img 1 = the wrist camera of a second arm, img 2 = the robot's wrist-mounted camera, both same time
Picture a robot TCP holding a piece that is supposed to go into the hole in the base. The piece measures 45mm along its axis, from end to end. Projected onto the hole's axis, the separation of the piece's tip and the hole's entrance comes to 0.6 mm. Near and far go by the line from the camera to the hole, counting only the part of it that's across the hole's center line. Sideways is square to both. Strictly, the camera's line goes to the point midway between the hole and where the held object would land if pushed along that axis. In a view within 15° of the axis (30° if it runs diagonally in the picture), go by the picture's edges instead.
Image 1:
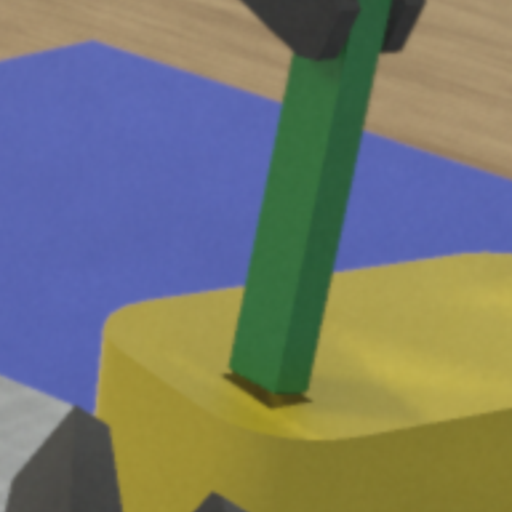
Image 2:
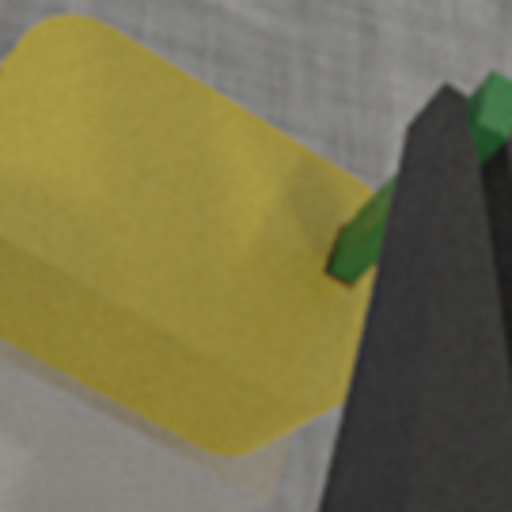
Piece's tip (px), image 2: [349, 254]
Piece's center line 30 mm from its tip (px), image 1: [333, 65]
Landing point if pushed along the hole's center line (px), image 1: [266, 388]
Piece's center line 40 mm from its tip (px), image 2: [480, 123]
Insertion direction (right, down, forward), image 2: [-0.53, 0.48, 0.70]
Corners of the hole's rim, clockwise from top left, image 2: [340, 222], [370, 240], [353, 291], [322, 273]
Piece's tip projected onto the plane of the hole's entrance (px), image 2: [346, 256]
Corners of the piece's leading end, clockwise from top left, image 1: [227, 369], [259, 369], [307, 394], [274, 395]
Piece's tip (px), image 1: [267, 382]
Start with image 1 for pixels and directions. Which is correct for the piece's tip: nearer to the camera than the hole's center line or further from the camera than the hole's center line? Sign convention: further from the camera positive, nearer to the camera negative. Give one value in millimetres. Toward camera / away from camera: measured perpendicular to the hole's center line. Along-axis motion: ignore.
0.0
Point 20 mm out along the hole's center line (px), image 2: [430, 199]
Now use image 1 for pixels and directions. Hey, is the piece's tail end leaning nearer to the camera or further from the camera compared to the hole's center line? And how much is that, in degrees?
Further, 8°
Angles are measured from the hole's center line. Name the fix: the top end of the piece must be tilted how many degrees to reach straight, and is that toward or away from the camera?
8 degrees toward the camera
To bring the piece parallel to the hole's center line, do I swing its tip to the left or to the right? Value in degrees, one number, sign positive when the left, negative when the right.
-4
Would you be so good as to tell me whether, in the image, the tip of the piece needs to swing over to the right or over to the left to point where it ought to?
It needs to swing 4° over to the right.
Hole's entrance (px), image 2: [346, 256]
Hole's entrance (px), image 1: [266, 388]
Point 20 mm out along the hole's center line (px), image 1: [291, 184]
